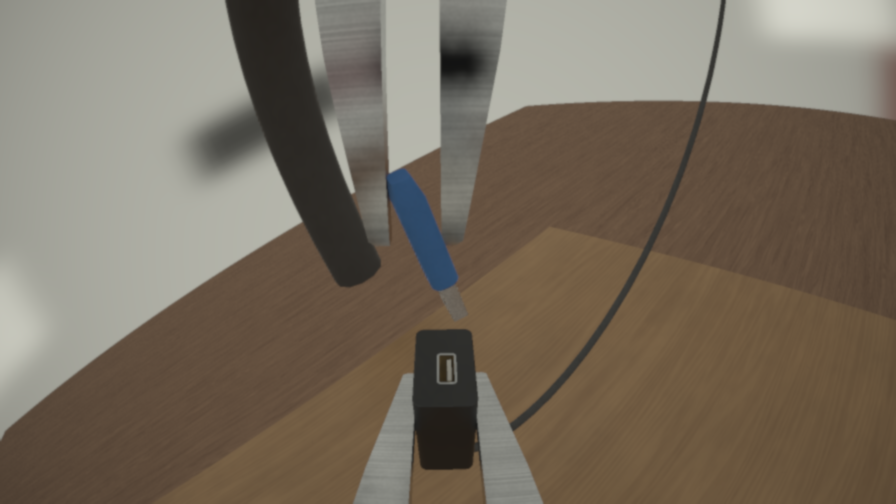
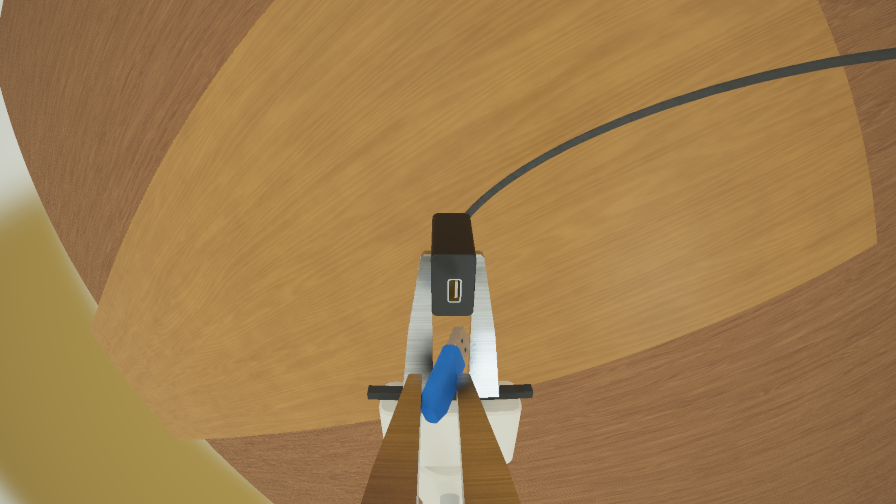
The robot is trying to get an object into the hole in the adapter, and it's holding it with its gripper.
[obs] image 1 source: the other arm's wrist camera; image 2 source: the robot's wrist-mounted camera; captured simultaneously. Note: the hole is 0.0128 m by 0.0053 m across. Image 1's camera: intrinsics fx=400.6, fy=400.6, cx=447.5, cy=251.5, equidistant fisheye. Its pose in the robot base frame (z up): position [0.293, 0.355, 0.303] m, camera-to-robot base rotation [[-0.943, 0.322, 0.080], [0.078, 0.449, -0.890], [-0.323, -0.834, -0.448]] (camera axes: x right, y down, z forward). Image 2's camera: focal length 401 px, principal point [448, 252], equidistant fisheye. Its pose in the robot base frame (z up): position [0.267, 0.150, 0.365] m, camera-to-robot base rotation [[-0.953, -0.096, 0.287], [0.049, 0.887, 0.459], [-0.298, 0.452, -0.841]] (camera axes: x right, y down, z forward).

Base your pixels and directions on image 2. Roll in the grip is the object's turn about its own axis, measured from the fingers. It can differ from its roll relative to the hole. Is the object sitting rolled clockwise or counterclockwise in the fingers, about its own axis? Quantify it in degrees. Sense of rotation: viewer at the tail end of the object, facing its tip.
Counterclockwise, 17°
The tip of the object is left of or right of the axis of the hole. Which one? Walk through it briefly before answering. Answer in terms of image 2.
Tip at [462, 336], hole at [454, 290]
Gap along the axis ≈ 29.0 mm
Pushed straight in, it lands at [459, 295]
Its miss has a component of 5.0 px right
Scale that way ≈ 2.06 px/mm
Offset = 5.0 / 2.06 = 2.4 mm
=> Right
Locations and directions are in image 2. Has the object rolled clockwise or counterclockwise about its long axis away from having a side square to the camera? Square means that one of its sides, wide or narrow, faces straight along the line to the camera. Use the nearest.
Counterclockwise
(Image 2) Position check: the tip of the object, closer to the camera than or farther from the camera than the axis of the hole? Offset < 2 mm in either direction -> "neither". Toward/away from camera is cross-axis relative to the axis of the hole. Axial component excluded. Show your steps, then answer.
Image 2: tip at [462, 336], hole at [454, 290]
Image 1: tip at [454, 307], hole at [446, 368]
Let g be the gap along the axis, d the offset away from image 2's camera, and s the offset to the right in image 2
s ≈ 2.4 mm
In image 2 it looks 19.8 mm out along the axis: 0.6 g + 0.8 d - 0.01 s = 19.8
In image 1 it looks 17.6 mm out along the axis: 0.67 g - 0.74 d + 0.06 s = 17.6
Solving: g = 29.2 mm, d = 2.9 mm
=> Farther
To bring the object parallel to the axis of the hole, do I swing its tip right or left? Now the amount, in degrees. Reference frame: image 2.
Left, 19°
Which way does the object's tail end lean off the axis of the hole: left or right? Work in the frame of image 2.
Left
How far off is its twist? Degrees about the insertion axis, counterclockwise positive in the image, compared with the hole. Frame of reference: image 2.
+17
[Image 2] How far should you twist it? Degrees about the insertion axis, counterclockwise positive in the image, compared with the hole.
-17
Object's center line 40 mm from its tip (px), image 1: [402, 186]
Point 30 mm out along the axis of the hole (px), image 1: [445, 299]
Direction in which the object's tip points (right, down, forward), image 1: [0.32, 0.79, 0.52]
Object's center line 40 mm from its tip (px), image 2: [431, 409]
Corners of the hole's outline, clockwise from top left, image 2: [449, 280], [460, 280], [459, 301], [448, 301]
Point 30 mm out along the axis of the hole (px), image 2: [456, 333]
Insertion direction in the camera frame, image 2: [-0.02, -0.52, 0.85]
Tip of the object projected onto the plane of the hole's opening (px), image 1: [454, 373]
